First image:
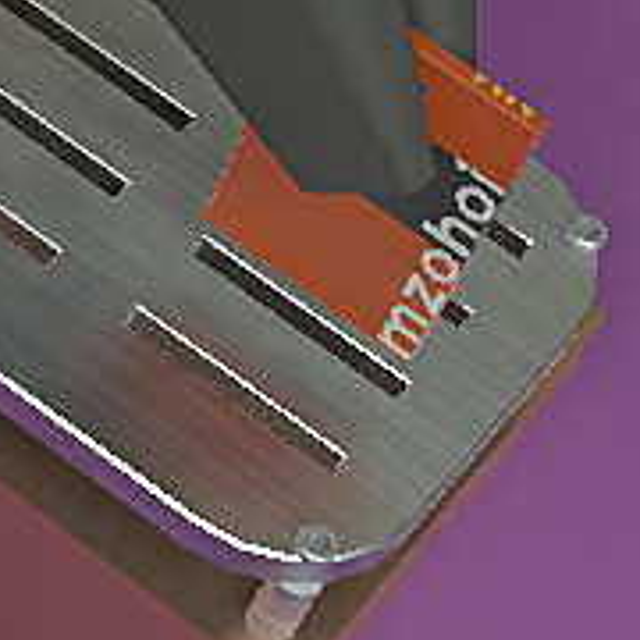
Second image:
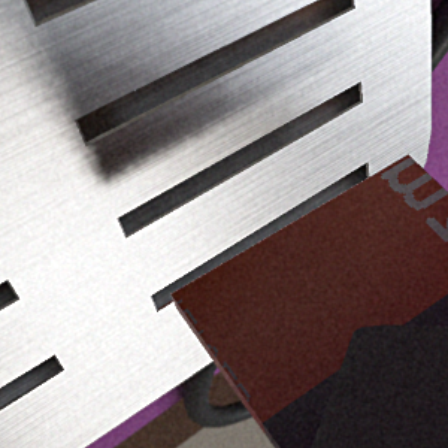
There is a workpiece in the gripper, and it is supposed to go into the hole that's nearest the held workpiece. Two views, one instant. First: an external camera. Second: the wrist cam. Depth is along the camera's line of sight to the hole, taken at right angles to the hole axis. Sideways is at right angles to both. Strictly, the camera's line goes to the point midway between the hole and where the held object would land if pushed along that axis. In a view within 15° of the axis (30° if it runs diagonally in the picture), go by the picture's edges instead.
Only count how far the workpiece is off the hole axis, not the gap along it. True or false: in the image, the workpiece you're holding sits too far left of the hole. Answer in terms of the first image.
True
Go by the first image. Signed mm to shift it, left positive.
-1 mm
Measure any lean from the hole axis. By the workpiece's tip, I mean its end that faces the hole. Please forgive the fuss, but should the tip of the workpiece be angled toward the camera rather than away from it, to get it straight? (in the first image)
No
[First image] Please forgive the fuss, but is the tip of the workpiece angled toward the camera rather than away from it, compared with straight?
Yes
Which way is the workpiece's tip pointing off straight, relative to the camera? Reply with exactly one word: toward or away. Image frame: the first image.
toward
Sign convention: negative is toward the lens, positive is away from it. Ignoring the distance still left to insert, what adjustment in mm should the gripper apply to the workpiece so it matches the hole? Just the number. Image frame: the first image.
3
